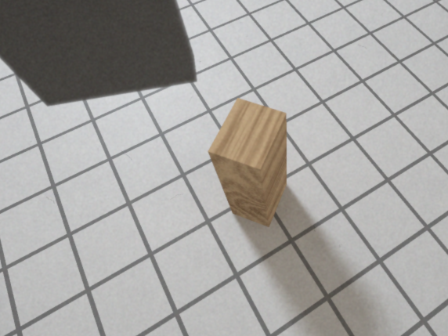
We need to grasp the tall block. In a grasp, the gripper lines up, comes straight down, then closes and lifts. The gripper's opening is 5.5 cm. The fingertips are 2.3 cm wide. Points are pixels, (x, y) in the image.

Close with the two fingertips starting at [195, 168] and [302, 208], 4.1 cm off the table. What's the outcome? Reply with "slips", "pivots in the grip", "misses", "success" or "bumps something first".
success
